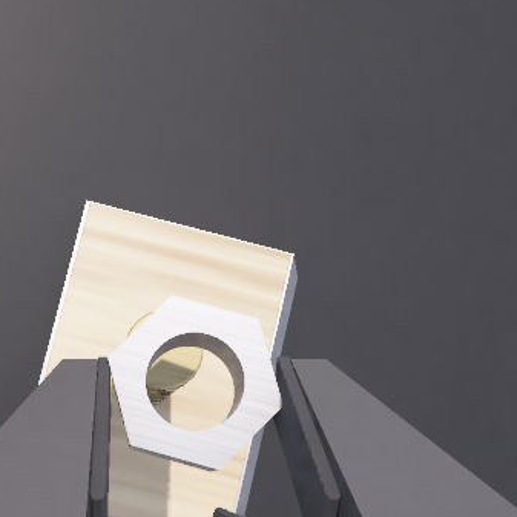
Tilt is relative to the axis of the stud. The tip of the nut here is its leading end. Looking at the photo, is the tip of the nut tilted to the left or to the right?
To the right.

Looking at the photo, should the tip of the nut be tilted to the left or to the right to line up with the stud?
To the left.

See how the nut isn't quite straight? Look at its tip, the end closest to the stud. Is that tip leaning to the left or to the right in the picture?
Right

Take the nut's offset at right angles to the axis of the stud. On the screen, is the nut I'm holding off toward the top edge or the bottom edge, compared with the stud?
bottom

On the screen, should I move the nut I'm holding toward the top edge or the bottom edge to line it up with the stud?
top

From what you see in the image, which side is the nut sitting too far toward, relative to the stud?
The right

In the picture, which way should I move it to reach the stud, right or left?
left
